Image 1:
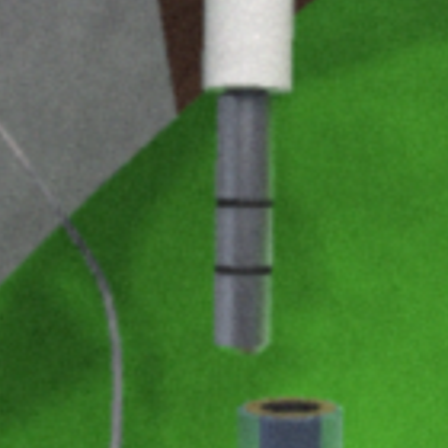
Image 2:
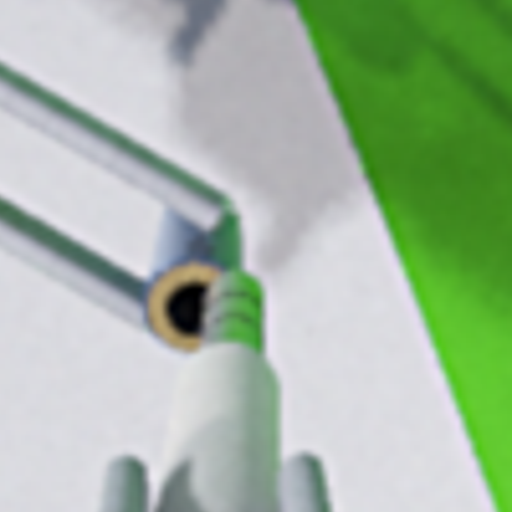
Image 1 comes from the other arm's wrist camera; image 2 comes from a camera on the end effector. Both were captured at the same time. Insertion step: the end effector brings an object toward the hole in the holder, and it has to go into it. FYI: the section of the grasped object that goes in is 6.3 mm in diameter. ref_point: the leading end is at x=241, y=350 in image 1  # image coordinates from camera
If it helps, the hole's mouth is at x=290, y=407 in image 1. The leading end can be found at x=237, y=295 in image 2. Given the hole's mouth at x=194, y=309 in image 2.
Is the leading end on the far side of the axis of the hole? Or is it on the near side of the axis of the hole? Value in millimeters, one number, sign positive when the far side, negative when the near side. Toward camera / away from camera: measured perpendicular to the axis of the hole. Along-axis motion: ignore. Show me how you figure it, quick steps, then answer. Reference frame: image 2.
Image 2: leading end at x=237, y=295, hole at x=194, y=309
Image 1: leading end at x=241, y=350, hole at x=290, y=407
Let g be the gap along the axis, d the offset away from image 2's camera, and s the offset to the right in image 2
s ≈ 4.8 mm
In image 2 it looks -2.0 mm out along the axis: 0.3 g + 0.95 d - 0.04 s = -2.0
In image 1 it looks 6.6 mm out along the axis: 0.98 g + 0.1 d + 0.18 s = 6.6
Solving: g = 6.2 mm, d = -3.9 mm
Answer: -3.9
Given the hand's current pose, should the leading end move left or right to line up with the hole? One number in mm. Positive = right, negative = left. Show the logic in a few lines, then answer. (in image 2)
Leading end at x=237, y=295, hole at x=194, y=309
Gap along the axis ≈ 6.2 mm
Pushed straight in, it lands at x=237, y=279
Its miss has a component of 42.1 px right
Scale that way ≈ 8.78 px/mm
Offset = 42.1 / 8.78 = 4.8 mm
Answer: -4.8
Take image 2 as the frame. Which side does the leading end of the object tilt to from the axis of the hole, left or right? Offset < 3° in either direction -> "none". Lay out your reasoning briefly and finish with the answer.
Leading end at x=237, y=295
50 mm back along its center line: x=220, y=483
If it were straight, that would be at x=239, y=477
The difference has a component of 18.4 px left
At about 12.63 px/mm, that's 18.4 / 12.63 = 1.5 mm
Its rear end leans asin(1.5 / 50) = 2° that way, so its leading end points right
Answer: none
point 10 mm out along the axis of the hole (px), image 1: x=290, y=320
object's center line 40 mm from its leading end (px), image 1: x=248, y=3
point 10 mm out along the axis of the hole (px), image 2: x=192, y=336
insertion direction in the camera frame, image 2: [0.01, -0.40, 0.92]
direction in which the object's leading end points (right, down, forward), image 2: [0.04, -0.41, 0.91]
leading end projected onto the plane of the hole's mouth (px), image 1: x=242, y=402
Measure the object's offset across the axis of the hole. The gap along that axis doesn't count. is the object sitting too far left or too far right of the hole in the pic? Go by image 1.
too far left
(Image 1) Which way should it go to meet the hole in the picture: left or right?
Right
